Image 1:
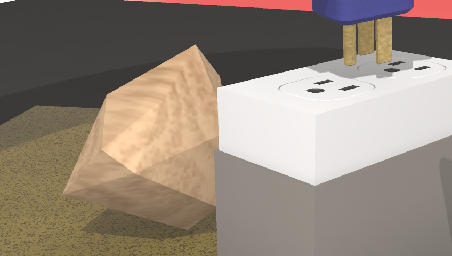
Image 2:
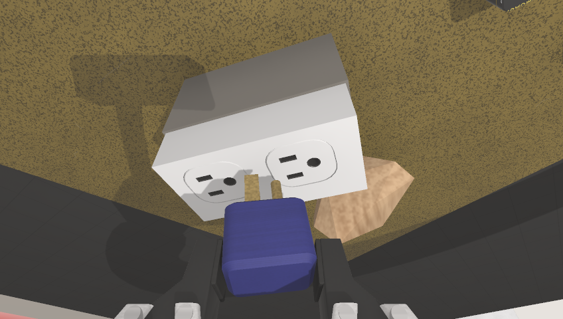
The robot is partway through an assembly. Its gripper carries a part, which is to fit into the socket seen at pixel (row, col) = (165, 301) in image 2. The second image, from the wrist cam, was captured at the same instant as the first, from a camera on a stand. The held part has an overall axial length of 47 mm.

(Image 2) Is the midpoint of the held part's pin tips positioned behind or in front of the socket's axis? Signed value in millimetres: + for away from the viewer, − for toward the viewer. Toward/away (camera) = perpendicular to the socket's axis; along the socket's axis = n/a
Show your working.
Image 2: tip at (263, 183), socket at (301, 165)
Image 1: tip at (363, 60), socket at (326, 87)
Let g be the gap along the axis, d the offset away from image 2's camera, and s the offset to the right in image 2
s ≈ -18.8 mm
In image 2 it looks 6.9 mm out along the axis: 0.73 g + 0.68 d + 0.06 s = 6.9
In image 1 it looks 10.2 mm out along the axis: 0.97 g + 0.22 d - 0.13 s = 10.2
Solving: g = 7.0 mm, d = 4.3 mm
=> 4.3
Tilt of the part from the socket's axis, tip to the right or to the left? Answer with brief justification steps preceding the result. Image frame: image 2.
Tip at (263, 183)
30 mm back along its center line: (267, 239)
If it were straight, that would be at (261, 242)
The difference has a component of 6.8 px to the right
At about 2.51 px/mm, that's 6.8 / 2.51 = 2.7 mm
Its back end leans asin(2.7 / 30) = 5° that way, so its tip points to the left
=> left
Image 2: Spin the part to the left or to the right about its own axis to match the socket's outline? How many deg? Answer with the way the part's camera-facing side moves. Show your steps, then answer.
Across its tip, its midline runs from (245, 185) to (280, 182)
Matched to the socket, that would run from (247, 188) to (279, 178)
So it's rolled about 18° to the right
=> 18 degrees left
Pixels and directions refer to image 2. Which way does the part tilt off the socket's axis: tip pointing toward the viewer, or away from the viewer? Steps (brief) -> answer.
If it were straight, the part would be seen about 51° from end-on
It's seen about 47° from end-on
Its back end leans 51 - 47 = 4° toward the viewer, so its tip points away from the viewer
=> away
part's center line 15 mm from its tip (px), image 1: (362, 22)
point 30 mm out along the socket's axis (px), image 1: (327, 6)
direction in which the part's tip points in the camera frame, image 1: [0.09, 0.92, 0.39]
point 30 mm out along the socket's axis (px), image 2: (307, 219)
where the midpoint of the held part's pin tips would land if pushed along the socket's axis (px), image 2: (263, 172)
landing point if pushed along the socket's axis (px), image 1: (363, 78)
